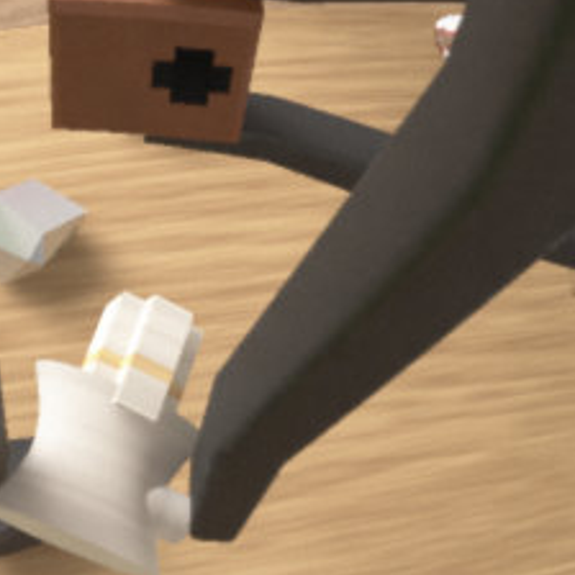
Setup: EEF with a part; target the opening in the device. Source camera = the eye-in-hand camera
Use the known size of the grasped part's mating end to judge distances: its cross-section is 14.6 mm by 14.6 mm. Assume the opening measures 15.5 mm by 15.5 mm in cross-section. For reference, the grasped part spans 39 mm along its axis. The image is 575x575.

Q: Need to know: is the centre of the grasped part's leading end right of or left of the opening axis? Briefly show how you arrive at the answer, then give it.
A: Tip at [156, 317], opening at [191, 77]
Gap along the axis ≈ 55.7 mm
Pushed straight in, it lands at [164, 73]
Its miss has a component of 27.5 px left
Scale that way ≈ 5.22 px/mm
Offset = 27.5 / 5.22 = 5.3 mm
So: Left
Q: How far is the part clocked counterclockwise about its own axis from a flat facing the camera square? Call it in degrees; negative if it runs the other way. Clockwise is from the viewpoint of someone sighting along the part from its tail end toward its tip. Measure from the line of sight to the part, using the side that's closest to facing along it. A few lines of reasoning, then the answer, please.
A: Across its tip, its midline runs from [117, 297] to [193, 336]
Square to the camera, that would run from [114, 302] to [197, 332]
So it's rolled about 16° clockwise
So: -16
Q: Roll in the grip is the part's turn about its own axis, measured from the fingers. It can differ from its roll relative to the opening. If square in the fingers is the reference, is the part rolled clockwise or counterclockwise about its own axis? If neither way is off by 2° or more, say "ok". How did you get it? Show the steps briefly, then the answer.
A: Across its tip, its midline runs from [117, 297] to [193, 336]
Square in the fingers, that would run from [114, 303] to [197, 331]
So it's rolled about 20° clockwise
So: Clockwise
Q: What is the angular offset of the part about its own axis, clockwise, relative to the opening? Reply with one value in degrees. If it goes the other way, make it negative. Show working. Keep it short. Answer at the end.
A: Across its tip, its midline runs from [117, 297] to [193, 336]
Matched to the opening, that would run from [114, 303] to [197, 331]
So it's rolled about 21° clockwise
So: 21
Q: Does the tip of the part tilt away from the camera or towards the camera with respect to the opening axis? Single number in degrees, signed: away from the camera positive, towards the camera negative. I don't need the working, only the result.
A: -6
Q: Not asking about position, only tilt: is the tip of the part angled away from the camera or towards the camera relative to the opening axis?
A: Towards
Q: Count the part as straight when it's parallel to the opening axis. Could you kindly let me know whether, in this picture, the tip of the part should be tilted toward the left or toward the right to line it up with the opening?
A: The tip should be tilted toward the left.
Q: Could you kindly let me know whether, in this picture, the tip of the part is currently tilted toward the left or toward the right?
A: The tip is tilted toward the right.
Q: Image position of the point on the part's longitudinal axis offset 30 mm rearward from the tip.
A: [91, 490]
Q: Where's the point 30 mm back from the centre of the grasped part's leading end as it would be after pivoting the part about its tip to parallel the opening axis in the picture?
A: [146, 494]
